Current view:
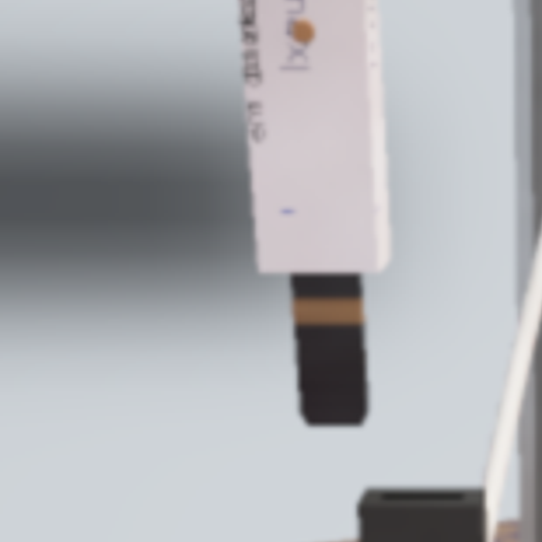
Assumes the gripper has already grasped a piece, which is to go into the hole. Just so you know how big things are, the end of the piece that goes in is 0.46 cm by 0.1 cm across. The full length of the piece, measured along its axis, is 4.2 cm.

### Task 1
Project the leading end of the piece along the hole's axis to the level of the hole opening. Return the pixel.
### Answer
(337, 454)

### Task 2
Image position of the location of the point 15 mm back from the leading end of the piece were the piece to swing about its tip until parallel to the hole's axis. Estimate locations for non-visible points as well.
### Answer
(321, 200)

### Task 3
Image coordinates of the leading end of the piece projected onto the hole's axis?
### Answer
(421, 465)

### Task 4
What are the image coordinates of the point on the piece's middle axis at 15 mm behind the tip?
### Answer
(321, 200)

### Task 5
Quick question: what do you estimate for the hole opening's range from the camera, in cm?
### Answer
13.3 cm

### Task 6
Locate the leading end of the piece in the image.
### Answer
(335, 424)

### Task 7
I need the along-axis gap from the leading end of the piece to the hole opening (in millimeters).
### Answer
2

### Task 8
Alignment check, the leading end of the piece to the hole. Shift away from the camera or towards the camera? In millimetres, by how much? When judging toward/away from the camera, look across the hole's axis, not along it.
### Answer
11 mm towards

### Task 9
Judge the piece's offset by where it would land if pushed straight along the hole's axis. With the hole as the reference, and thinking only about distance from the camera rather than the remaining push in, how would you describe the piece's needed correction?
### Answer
Closer to the camera

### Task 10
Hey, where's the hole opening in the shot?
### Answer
(422, 496)
